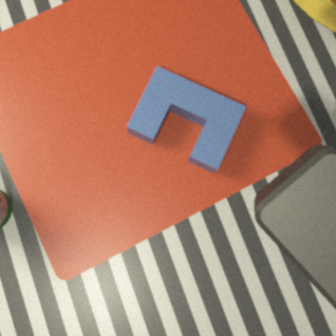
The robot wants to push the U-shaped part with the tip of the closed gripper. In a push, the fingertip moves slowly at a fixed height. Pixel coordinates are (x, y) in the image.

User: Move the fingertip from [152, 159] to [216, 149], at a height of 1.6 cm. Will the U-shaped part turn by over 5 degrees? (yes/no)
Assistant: yes
